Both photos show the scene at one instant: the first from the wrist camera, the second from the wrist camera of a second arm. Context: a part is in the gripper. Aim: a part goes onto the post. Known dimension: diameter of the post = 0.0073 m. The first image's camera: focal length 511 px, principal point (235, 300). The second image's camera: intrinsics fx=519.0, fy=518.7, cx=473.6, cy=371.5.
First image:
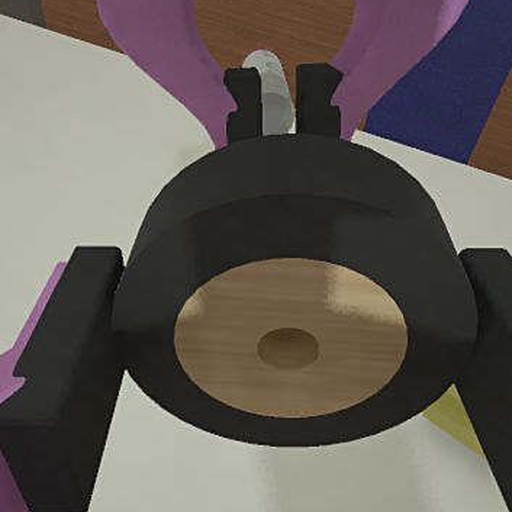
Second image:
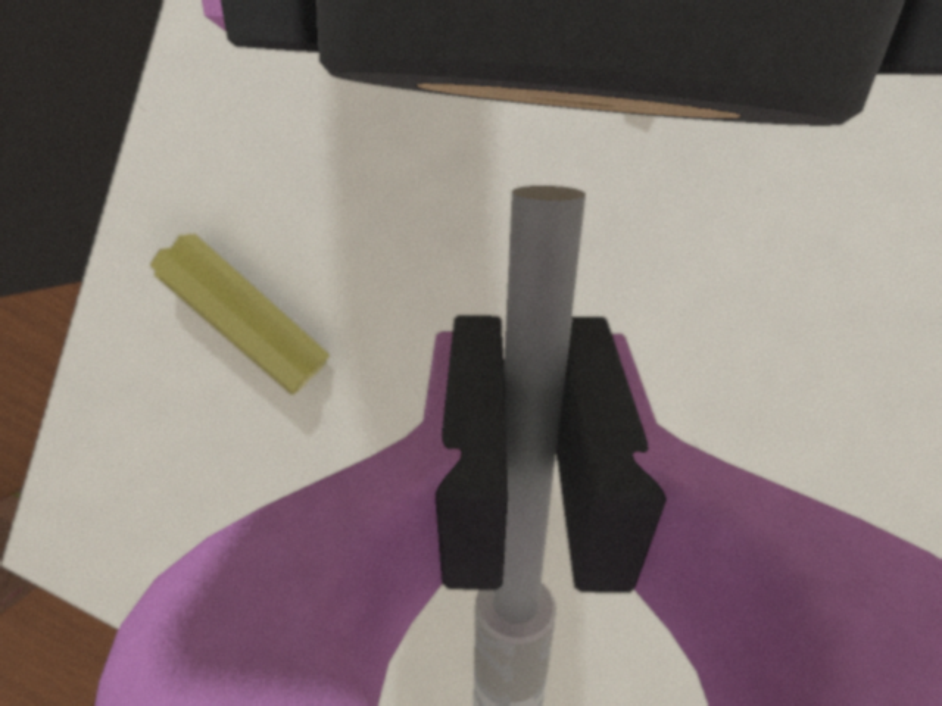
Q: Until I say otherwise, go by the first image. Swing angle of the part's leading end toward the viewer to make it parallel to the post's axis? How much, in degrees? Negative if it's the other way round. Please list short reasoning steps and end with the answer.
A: Leading end at (287, 276)
10 mm back along its center line: (288, 325)
If it were straight, that would be at (294, 321)
The difference has a component of 3.7 px away from the viewer
At about 5.91 px/mm, that's 3.7 / 5.91 = 0.6 mm
Its rear end leans asin(0.6 / 10) = 3° that way, so its leading end points toward the viewer
Final answer: -3
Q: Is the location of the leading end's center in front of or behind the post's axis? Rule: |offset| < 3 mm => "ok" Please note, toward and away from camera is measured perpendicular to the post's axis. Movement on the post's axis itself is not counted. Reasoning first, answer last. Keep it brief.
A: The first image: leading end at (287, 276), post at (292, 248)
The second image: leading end at (572, 102), post at (548, 192)
Let g be the gap along the axis, d the offset away from the first image's camera, and s the offset to the right in the first image
s ≈ -1.4 mm
In the first image it looks 3.8 mm out along the axis: 0.54 g + 0.84 d + 0.01 s = 3.8
In the second image it looks 7.7 mm out along the axis: 0.98 g + 0.19 d - 0.05 s = 7.7
Solving: g = 7.9 mm, d = -0.5 mm
Final answer: ok
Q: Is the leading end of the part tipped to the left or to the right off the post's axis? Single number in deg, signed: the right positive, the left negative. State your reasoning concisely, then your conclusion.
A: Leading end at (287, 276)
10 mm back along its center line: (288, 325)
If it were straight, that would be at (294, 321)
The difference has a component of 6.9 px to the left
At about 7.8 px/mm, that's 6.9 / 7.8 = 0.9 mm
Its rear end leans asin(0.9 / 10) = 5° that way, so its leading end points to the right
Final answer: +5
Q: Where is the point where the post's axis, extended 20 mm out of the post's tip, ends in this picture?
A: (307, 333)
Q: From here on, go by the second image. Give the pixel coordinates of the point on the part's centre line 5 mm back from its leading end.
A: (583, 37)
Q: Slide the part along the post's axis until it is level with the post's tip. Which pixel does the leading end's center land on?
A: (564, 193)
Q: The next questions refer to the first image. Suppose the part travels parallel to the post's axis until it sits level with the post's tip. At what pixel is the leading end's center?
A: (283, 247)
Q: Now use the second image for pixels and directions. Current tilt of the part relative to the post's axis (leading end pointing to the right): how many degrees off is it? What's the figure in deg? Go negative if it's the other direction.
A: -4
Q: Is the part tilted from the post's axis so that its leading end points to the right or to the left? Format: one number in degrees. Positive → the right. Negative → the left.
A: -4
